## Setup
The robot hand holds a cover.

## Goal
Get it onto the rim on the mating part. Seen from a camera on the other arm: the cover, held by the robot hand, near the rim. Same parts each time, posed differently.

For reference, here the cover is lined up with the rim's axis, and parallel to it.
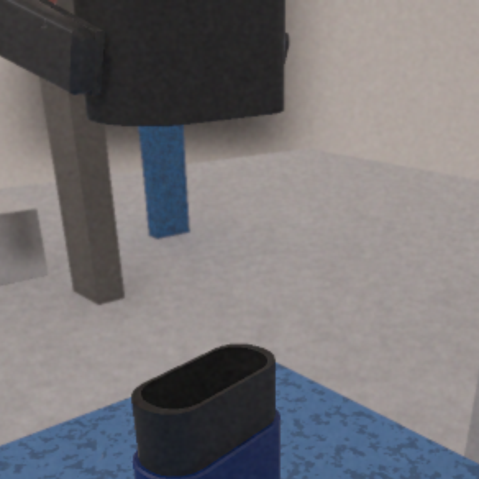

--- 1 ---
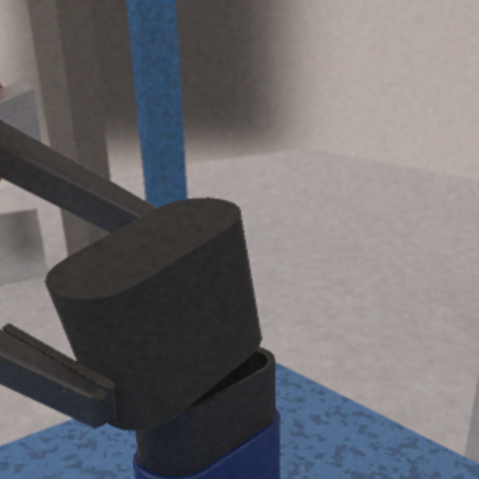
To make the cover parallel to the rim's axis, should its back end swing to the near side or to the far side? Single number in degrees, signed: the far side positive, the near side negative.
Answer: +9
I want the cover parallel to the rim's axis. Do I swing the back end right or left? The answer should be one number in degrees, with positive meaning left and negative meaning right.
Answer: -9
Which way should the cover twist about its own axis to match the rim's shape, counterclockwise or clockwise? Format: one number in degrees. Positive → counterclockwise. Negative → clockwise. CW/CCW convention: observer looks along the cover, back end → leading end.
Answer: +1
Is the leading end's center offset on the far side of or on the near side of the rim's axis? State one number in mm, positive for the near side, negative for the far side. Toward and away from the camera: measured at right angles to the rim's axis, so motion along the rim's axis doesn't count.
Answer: +6.0
